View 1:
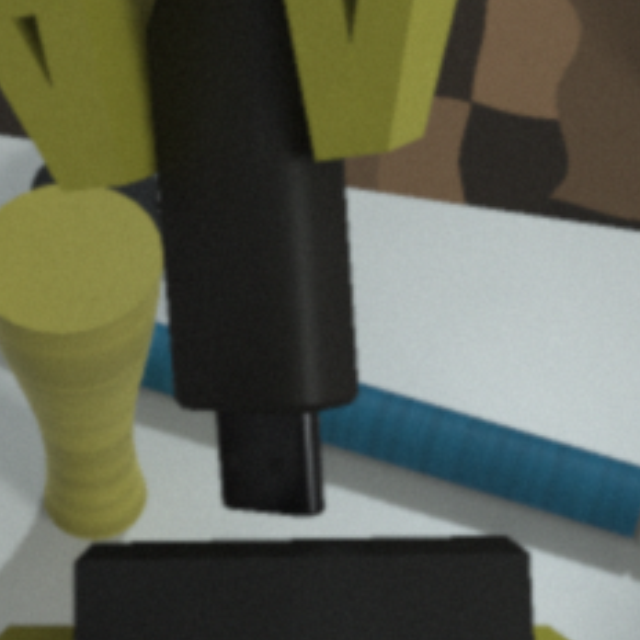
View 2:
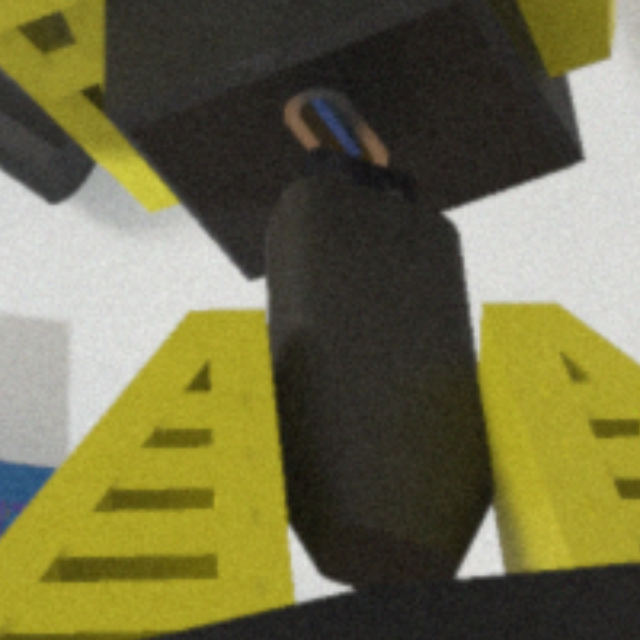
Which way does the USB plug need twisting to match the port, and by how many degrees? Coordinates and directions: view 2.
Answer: Clockwise, 41°

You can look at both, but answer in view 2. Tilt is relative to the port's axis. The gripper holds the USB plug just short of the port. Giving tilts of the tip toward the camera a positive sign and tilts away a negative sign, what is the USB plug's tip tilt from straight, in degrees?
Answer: -15°

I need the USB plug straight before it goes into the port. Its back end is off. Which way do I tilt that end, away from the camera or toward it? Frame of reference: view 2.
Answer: Away from the camera.

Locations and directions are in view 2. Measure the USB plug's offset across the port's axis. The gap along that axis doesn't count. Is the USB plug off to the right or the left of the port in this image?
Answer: The right

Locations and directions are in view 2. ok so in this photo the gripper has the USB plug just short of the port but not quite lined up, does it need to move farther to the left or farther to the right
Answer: farther to the left

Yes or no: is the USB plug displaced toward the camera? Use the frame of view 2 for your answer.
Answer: No

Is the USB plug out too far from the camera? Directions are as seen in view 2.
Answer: Yes

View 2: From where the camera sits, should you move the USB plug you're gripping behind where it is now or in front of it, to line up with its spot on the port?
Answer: In front

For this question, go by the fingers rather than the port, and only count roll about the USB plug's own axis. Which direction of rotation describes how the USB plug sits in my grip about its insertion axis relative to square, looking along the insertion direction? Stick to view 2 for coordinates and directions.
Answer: Clockwise

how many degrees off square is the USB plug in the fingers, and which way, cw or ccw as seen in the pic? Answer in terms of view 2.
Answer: 22° cw
